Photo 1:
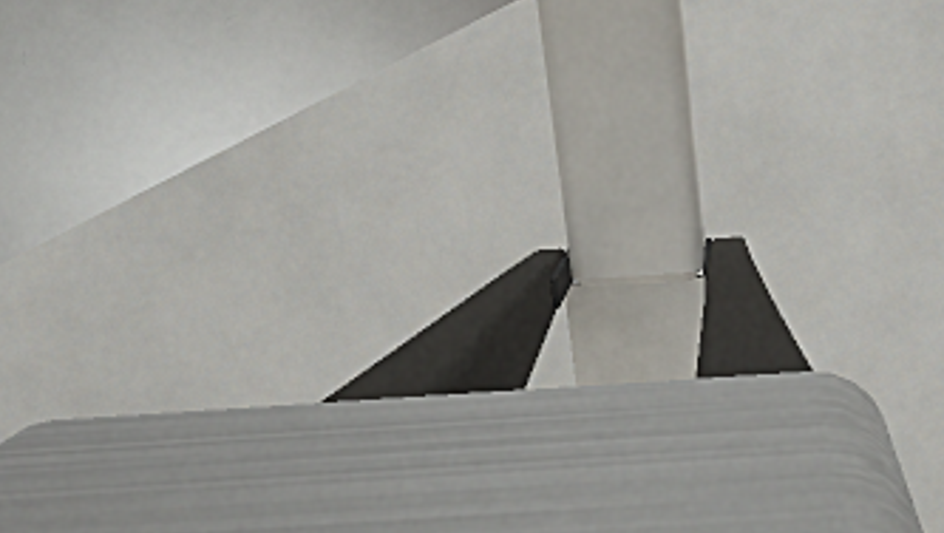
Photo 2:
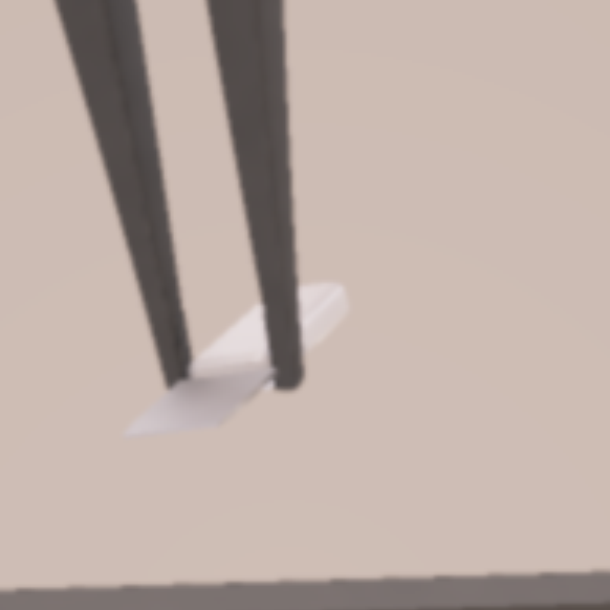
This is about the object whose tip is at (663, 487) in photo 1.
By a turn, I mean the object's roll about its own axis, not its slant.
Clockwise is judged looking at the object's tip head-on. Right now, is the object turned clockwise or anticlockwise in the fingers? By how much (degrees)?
Anticlockwise, 6 degrees
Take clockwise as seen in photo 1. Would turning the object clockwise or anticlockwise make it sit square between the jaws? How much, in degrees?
Anticlockwise, 6 degrees
